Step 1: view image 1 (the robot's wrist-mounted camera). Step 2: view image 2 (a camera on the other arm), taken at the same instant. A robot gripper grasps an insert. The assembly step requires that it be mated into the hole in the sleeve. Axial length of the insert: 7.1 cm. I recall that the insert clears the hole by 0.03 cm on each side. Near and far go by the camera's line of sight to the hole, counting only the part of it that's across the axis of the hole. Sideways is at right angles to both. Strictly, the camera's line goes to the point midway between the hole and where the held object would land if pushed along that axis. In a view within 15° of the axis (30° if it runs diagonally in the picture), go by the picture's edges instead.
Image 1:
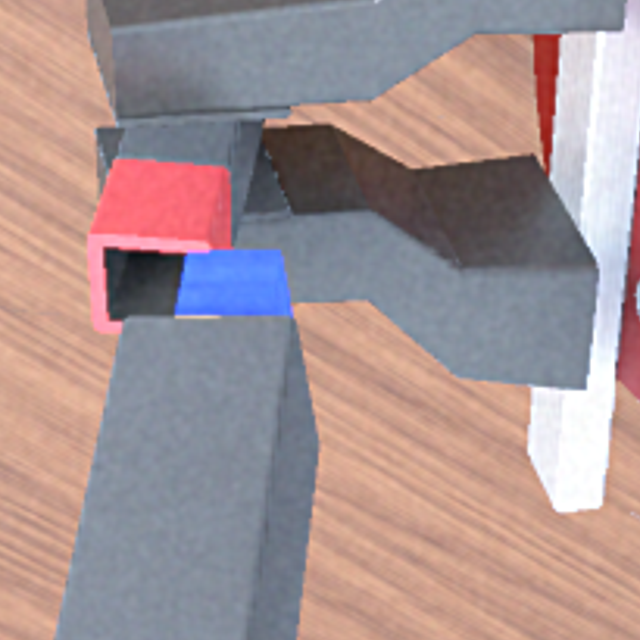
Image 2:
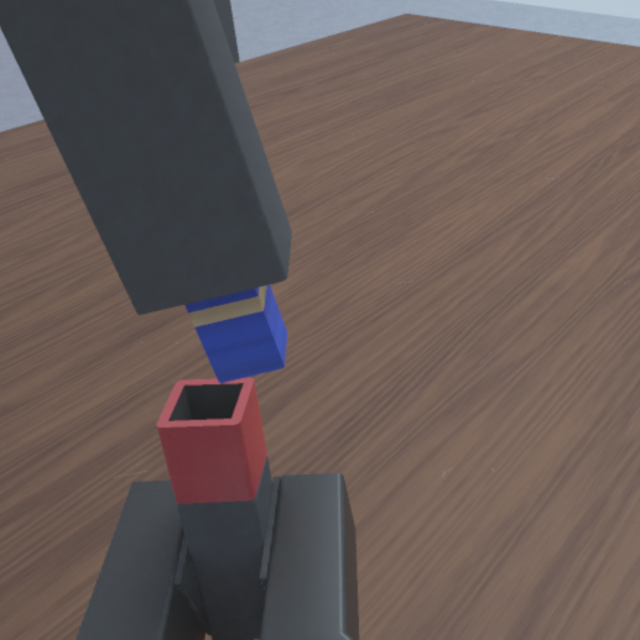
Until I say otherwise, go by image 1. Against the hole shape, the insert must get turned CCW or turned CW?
CW
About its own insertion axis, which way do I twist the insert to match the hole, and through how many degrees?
Clockwise, through 6.4 degrees.
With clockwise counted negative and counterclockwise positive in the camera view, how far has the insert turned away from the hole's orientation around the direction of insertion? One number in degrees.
+6.4°
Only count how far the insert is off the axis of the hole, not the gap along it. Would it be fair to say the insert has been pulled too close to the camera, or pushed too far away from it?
pulled
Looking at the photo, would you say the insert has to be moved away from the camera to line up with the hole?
Yes
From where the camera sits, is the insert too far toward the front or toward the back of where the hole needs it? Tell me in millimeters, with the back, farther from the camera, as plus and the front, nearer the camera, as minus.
-11.4 mm
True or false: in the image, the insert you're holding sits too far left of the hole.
False
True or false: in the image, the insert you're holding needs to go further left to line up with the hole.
True
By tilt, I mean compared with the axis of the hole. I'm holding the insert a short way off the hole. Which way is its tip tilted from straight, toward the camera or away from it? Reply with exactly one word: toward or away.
toward
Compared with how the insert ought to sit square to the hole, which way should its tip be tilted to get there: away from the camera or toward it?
Away from the camera
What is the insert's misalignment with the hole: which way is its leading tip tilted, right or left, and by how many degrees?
Left, 2.9 degrees
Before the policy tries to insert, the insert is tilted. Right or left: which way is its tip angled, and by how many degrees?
Left, 2.9 degrees
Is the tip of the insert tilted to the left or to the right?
The tip is tilted to the left.
